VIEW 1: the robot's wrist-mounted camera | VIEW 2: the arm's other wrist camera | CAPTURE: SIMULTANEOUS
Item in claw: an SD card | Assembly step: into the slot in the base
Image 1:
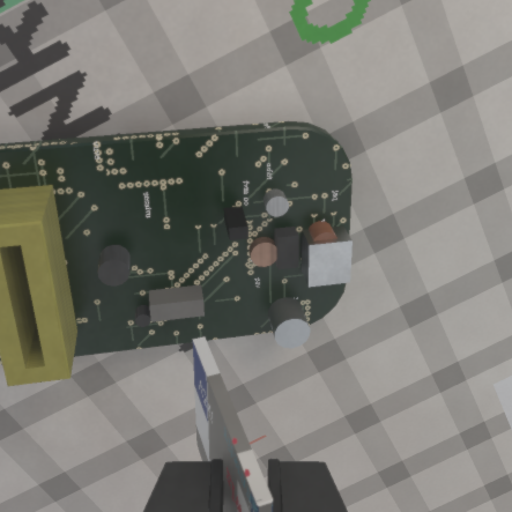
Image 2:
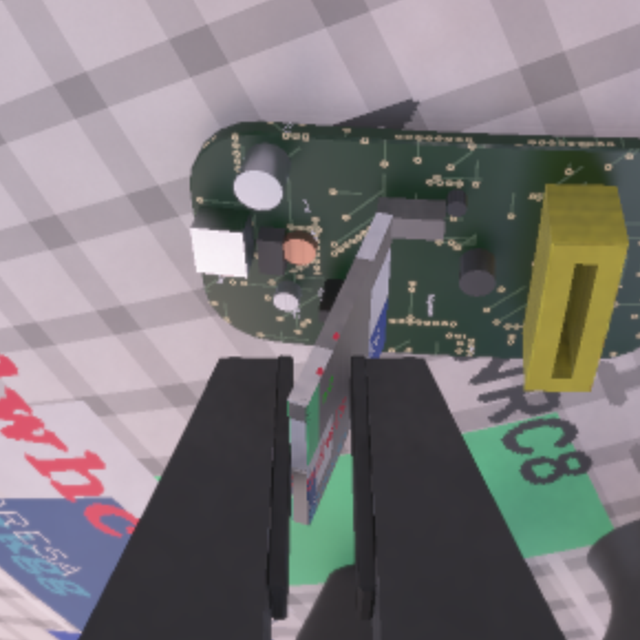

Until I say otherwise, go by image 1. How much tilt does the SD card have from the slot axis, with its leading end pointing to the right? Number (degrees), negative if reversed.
-10
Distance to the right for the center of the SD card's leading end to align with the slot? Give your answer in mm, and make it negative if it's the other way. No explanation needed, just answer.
-30.8
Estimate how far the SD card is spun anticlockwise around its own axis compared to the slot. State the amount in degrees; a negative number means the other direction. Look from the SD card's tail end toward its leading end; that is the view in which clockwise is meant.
-2
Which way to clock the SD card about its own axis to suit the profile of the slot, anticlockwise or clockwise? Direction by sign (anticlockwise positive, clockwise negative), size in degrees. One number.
2
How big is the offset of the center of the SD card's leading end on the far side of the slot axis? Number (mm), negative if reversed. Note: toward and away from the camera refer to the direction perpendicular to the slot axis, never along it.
10.7
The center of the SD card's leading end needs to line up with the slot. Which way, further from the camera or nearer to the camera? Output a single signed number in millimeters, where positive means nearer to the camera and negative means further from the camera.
10.7
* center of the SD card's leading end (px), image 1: x=200, y=392
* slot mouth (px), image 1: x=23, y=309
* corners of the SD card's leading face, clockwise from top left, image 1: x=192, y=338, x=204, y=335, x=207, y=440, x=196, y=443
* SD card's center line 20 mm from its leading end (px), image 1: x=235, y=488
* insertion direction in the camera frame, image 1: [-0.15, -0.40, 0.90]
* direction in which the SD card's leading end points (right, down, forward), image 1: [-0.32, -0.39, 0.86]
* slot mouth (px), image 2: x=573, y=325
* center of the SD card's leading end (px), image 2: x=381, y=282
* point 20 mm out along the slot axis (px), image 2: x=583, y=428
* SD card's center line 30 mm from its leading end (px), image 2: x=305, y=456
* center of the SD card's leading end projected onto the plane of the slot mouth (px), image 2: x=386, y=241
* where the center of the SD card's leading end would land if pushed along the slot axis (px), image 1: x=196, y=359
